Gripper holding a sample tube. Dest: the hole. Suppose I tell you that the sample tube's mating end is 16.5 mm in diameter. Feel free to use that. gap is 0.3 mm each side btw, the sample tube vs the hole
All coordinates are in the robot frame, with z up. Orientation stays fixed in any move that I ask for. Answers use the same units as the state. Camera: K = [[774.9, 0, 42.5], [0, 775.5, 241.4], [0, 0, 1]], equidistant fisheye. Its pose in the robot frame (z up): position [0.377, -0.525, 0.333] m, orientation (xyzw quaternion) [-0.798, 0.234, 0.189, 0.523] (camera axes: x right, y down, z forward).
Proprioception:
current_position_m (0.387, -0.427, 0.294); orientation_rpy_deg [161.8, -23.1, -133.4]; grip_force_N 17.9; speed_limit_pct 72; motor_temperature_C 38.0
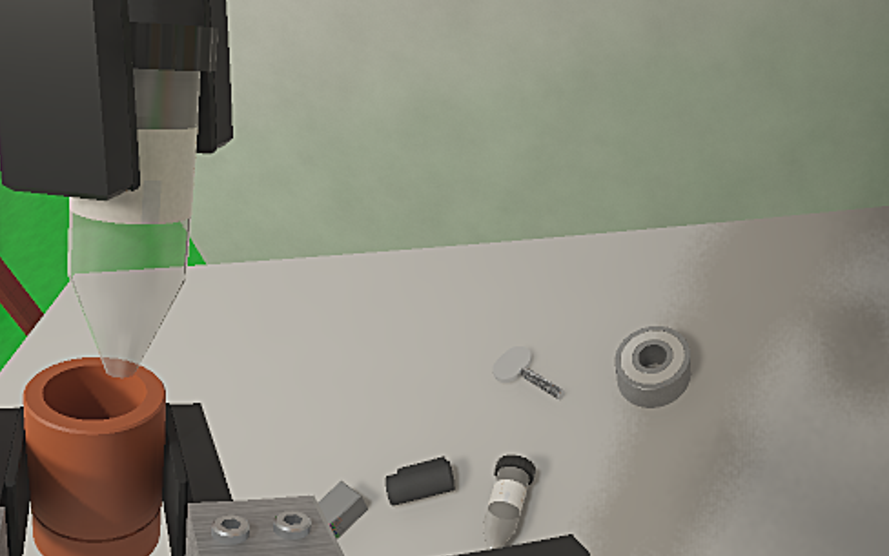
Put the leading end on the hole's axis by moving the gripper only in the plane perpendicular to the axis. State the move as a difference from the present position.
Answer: (-0.001, 0.013, 0.000)
